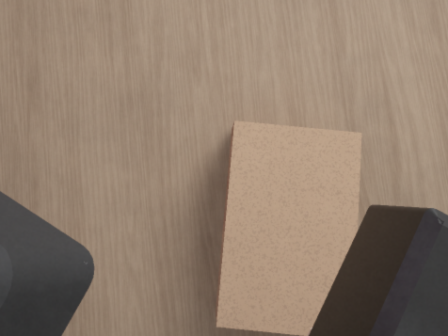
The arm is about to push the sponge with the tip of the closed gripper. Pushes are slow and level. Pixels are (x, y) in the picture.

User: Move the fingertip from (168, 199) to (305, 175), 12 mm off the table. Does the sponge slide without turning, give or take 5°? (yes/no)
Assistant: no
